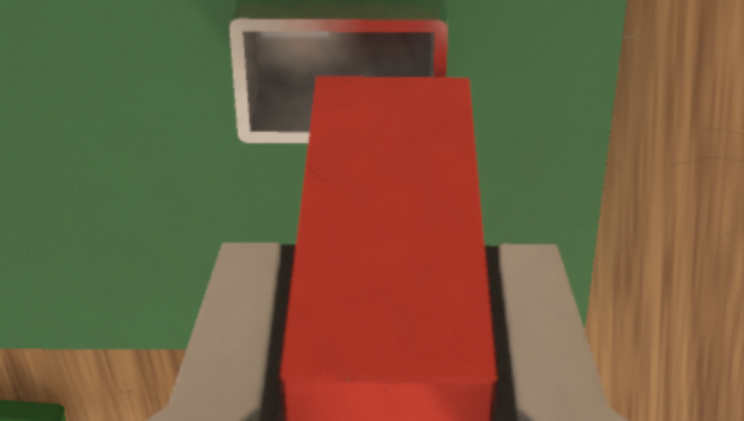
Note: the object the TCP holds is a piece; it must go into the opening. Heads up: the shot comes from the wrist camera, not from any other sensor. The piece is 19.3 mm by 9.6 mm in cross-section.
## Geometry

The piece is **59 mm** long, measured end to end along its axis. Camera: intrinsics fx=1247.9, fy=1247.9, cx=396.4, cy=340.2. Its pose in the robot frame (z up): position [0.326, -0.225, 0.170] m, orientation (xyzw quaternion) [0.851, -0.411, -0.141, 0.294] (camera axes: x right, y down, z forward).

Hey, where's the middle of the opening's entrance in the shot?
(339, 83)

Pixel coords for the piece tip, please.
(392, 109)

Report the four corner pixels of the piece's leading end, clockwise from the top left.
(319, 77), (465, 79), (462, 140), (321, 138)

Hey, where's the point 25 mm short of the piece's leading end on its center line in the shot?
(391, 215)

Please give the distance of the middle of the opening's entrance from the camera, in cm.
16.2 cm

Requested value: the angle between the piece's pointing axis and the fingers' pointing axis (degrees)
1

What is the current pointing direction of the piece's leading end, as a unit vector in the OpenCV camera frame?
[0.00, -0.62, 0.78]

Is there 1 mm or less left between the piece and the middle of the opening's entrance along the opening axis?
yes

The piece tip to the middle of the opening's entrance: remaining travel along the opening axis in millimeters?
0.2 mm

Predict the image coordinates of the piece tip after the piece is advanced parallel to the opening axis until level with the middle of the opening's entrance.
(392, 108)

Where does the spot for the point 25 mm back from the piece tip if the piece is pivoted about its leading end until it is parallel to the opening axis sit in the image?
(392, 213)

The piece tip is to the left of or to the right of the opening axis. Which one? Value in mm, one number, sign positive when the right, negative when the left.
6.8

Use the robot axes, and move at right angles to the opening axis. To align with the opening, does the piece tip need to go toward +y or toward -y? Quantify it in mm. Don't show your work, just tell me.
7.4 mm +y

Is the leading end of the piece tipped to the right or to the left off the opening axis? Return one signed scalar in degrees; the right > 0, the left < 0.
0

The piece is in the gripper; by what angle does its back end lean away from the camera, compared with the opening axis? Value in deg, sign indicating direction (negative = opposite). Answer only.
0

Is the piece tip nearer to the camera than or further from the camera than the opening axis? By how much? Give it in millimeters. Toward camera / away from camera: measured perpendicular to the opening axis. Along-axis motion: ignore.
3.2 mm further

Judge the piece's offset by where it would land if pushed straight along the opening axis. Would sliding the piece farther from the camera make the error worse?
Yes

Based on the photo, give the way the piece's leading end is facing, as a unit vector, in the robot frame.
[0.01, 0.00, -1.00]

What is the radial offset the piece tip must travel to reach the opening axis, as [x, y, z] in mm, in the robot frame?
[-1.4, 7.4, 0.0]
